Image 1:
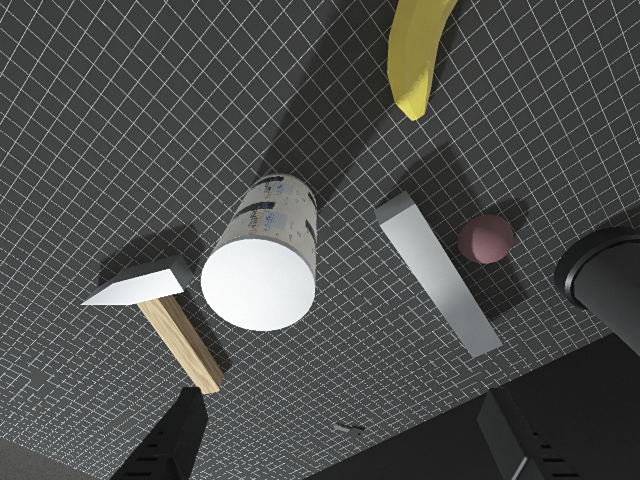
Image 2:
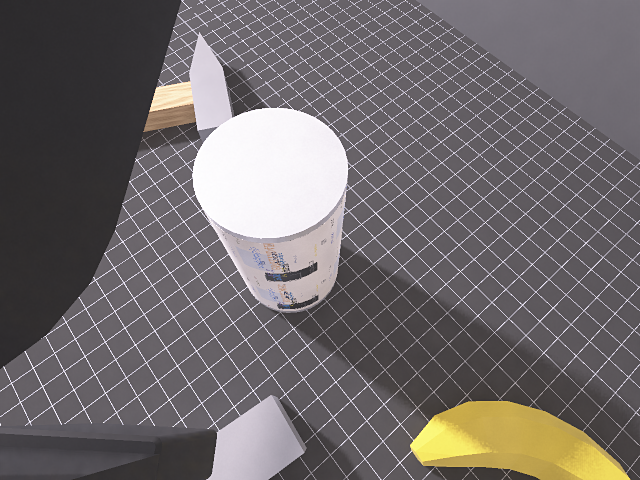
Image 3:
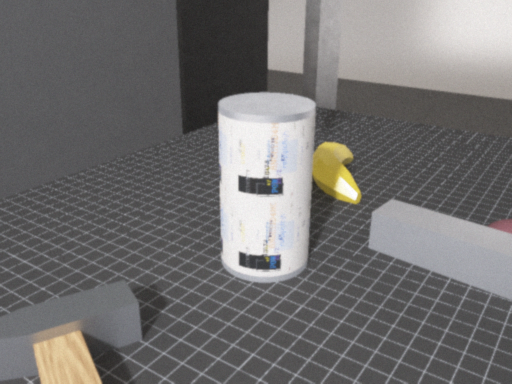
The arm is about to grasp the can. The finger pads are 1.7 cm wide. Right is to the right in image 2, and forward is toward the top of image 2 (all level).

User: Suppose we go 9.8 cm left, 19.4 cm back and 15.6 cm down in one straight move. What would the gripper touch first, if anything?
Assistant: Nothing
